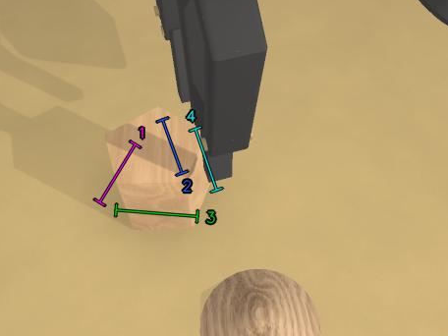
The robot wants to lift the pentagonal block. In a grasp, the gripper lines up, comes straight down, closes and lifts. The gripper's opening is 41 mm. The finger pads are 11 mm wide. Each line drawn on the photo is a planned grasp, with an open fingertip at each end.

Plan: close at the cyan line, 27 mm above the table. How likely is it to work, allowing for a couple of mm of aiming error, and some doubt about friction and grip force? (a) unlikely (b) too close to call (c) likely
a
